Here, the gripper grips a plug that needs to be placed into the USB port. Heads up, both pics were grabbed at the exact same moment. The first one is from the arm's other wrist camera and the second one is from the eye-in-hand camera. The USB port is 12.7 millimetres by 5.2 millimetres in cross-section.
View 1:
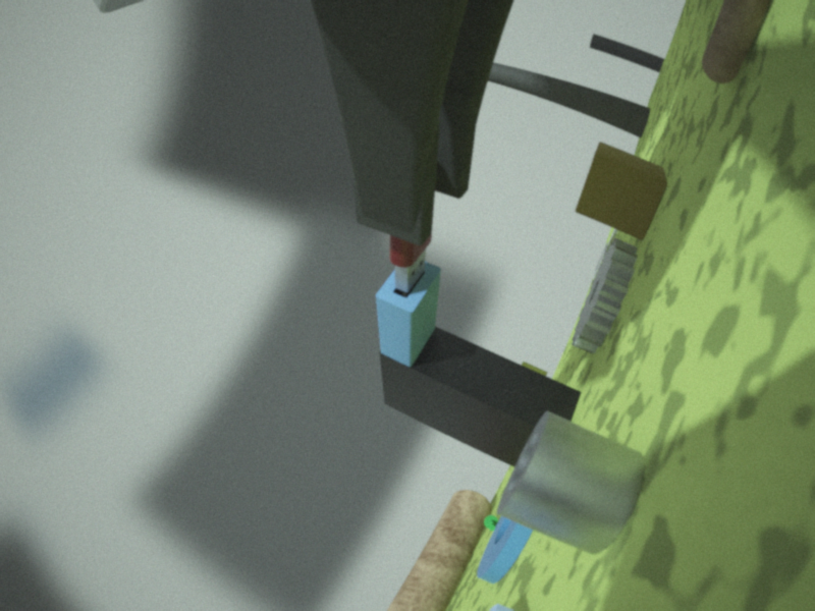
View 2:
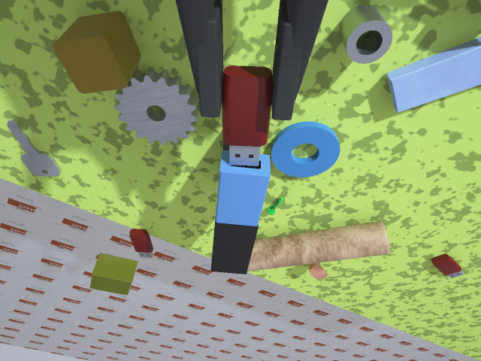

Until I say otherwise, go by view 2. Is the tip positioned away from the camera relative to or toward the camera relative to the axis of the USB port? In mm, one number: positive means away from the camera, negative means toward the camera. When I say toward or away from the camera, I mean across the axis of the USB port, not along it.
-0.2
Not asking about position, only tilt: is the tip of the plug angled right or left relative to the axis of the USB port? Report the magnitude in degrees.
4.7 degrees right
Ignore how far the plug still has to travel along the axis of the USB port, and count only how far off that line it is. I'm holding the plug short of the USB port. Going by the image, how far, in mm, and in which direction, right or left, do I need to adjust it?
0.7 mm, right
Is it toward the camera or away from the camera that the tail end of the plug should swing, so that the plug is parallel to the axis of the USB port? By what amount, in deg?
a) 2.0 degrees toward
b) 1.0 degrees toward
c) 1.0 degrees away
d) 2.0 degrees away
d
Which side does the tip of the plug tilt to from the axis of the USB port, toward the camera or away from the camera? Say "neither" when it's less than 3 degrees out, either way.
neither
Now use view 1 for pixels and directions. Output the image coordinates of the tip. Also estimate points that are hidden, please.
(410, 278)
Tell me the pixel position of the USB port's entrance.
(409, 281)
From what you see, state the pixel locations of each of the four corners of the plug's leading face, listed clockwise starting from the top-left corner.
(412, 265), (425, 269), (407, 293), (394, 288)
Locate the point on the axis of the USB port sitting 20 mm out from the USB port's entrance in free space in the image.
(409, 236)
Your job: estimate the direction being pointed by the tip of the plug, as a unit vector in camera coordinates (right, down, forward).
[-0.02, 0.66, 0.75]
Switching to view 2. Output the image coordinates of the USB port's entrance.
(245, 163)
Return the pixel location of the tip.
(244, 162)
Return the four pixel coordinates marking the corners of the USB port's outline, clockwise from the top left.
(230, 157), (260, 160), (260, 169), (230, 166)
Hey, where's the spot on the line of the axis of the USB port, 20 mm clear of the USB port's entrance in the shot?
(252, 124)
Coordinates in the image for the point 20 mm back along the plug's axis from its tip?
(245, 123)
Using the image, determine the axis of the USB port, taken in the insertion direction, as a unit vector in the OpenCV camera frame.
[-0.11, 0.68, 0.73]
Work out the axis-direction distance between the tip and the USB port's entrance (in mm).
0.7
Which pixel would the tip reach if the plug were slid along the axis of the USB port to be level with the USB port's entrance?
(243, 163)
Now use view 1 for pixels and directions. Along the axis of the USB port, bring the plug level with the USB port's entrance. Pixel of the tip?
(410, 280)
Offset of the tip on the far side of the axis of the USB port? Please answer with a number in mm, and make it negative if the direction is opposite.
0.7
